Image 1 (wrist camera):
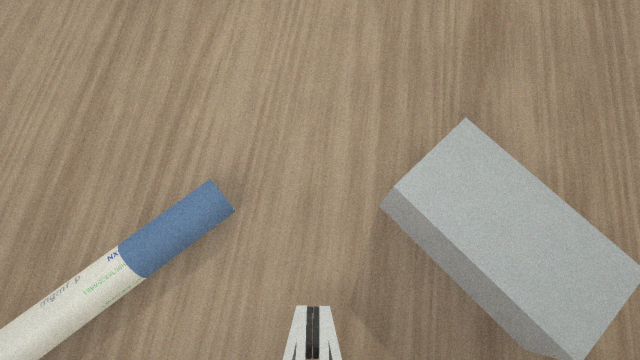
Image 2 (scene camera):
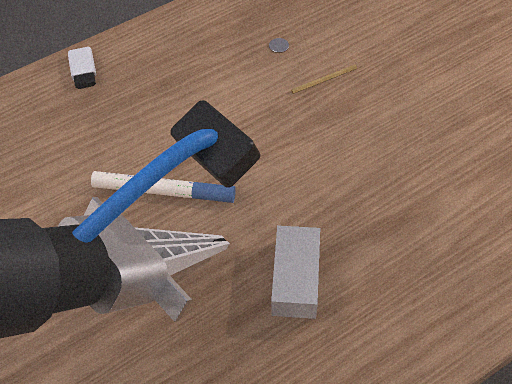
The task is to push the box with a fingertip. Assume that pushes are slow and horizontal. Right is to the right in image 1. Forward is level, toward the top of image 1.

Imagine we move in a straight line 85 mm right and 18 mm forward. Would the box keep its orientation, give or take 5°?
No
